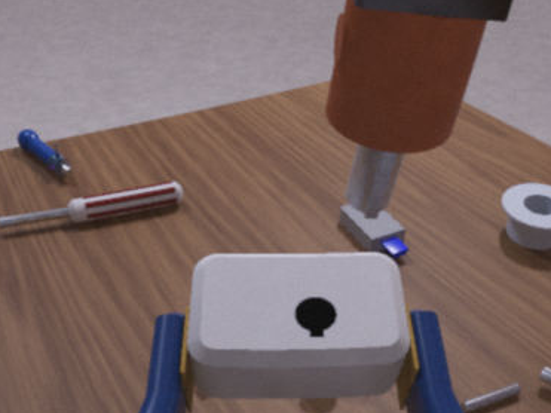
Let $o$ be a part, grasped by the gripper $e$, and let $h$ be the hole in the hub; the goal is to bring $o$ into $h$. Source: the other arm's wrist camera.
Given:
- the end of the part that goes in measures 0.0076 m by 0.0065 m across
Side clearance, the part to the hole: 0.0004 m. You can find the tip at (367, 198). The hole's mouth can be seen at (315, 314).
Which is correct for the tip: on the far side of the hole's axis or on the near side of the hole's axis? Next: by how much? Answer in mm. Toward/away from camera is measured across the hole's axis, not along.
far side, 3.2 mm

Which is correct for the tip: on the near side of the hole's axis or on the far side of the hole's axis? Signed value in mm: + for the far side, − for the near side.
3.2

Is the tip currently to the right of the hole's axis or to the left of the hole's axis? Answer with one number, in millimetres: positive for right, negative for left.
5.2

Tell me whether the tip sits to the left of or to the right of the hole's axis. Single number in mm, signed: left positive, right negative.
-5.2

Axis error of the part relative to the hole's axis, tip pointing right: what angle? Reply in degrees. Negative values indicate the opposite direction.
-5

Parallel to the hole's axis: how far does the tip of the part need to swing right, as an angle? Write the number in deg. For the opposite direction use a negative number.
5

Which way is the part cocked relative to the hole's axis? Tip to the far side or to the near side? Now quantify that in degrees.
near side, 5°

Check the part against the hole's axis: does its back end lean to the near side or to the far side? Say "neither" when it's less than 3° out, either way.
far side
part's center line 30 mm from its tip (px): (415, 17)
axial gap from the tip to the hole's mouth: 28.6 mm
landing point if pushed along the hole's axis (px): (348, 302)
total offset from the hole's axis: 6.1 mm
